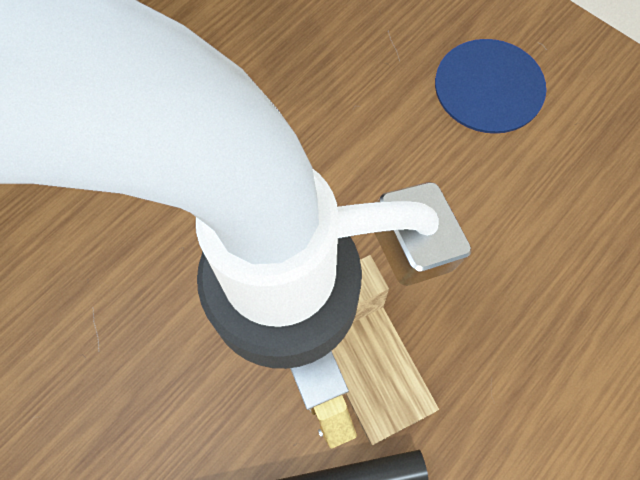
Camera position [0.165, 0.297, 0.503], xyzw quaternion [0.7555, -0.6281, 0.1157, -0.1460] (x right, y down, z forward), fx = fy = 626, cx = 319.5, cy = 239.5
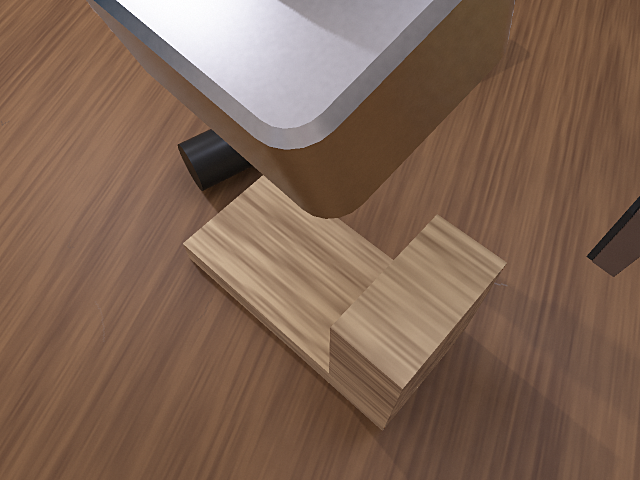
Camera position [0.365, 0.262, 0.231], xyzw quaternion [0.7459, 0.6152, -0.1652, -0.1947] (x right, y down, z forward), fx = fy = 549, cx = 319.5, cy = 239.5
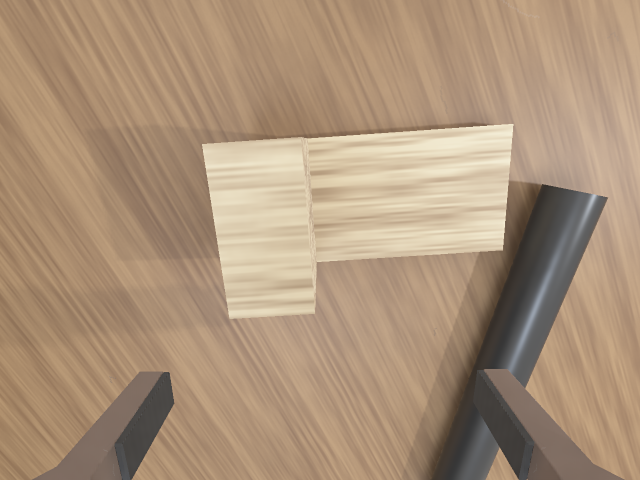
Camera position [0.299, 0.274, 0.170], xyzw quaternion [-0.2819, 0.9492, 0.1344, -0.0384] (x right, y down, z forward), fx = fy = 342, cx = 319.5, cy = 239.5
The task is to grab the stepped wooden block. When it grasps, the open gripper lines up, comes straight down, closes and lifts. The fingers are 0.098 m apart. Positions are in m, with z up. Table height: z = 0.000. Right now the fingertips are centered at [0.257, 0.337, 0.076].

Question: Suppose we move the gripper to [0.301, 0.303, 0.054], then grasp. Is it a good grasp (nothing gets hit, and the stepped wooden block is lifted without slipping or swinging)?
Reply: Yes.

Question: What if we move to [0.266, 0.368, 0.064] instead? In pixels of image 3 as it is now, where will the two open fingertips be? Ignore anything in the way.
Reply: [127, 410] and [387, 409]

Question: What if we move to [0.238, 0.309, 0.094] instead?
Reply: [255, 391] and [626, 389]

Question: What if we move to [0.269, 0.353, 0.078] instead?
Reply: [114, 406] and [415, 404]
